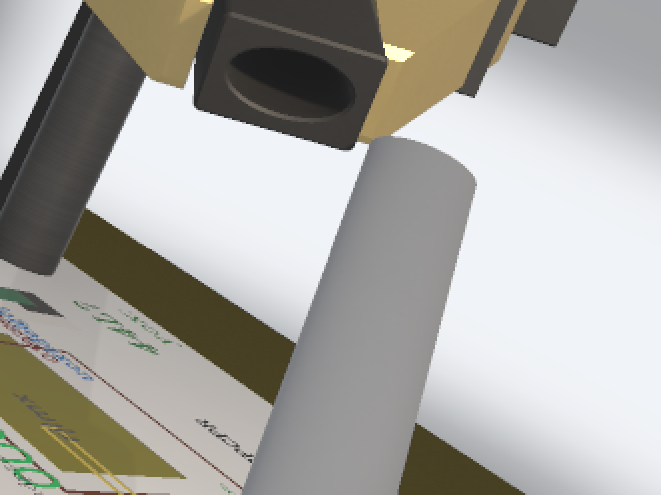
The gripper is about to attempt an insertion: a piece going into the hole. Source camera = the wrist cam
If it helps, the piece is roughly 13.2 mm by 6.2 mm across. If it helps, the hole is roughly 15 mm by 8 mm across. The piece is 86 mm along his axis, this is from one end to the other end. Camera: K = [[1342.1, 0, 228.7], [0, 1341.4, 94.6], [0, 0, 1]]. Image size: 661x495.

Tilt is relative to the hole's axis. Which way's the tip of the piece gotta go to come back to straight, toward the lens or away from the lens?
Away
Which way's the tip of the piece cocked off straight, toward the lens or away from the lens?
Toward
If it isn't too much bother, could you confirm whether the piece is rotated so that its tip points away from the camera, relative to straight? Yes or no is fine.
No
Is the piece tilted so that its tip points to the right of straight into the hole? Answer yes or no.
yes
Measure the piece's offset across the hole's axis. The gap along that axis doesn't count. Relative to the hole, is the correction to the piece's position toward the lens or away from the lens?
Toward the lens
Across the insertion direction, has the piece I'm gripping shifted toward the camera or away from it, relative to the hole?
It has shifted away from the camera.
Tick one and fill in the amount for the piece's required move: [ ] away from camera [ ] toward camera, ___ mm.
Toward camera, 12 mm
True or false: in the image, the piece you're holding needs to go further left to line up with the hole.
True
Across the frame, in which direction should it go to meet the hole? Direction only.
left
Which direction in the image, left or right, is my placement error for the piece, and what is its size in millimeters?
Right, 13 mm
